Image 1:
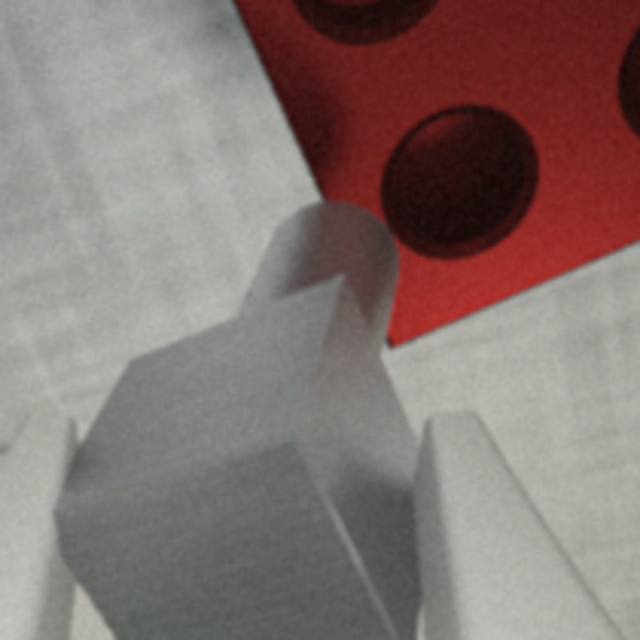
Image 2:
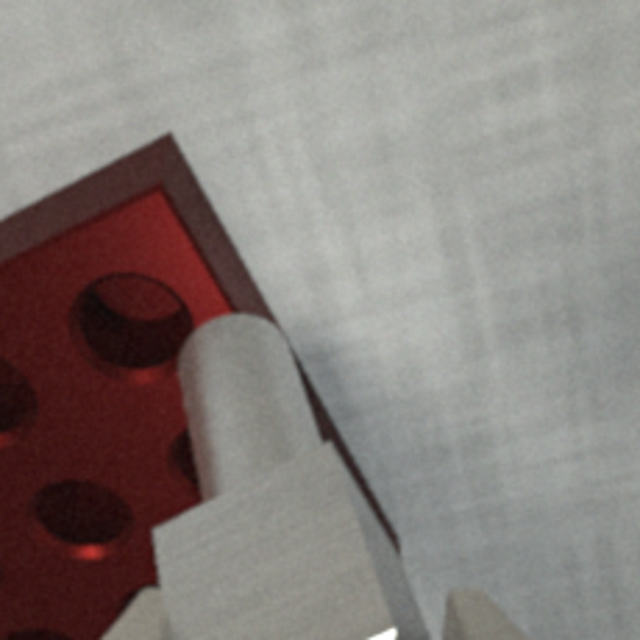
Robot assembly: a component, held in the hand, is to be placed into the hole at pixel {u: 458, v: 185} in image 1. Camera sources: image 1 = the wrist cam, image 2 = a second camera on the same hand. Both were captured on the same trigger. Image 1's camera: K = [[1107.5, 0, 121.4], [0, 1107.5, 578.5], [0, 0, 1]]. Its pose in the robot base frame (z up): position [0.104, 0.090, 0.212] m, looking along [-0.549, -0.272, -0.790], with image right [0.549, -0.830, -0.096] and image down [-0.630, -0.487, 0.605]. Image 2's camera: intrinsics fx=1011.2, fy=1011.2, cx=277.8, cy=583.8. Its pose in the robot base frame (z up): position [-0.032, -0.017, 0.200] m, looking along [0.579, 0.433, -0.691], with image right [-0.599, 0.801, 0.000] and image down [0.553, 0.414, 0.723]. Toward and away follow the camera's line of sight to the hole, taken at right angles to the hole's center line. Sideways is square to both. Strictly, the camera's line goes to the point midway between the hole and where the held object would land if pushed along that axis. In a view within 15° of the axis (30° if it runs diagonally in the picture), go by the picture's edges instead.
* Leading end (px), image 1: (331, 267)
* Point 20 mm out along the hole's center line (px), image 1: (477, 228)
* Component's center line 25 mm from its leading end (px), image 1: (308, 336)
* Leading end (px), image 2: (235, 364)
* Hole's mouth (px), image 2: (132, 330)
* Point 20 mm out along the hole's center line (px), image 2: (121, 389)
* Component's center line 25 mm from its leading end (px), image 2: (257, 449)
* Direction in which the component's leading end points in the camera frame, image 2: [-0.18, -0.71, 0.68]
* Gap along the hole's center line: 20.2 mm
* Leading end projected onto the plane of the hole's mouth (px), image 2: (238, 305)
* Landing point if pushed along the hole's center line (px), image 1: (324, 221)
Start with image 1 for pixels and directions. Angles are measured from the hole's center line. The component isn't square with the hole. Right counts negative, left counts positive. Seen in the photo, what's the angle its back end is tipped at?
10°
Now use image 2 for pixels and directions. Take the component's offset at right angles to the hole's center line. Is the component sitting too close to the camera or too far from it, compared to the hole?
Too close
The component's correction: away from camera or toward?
Away from the camera.
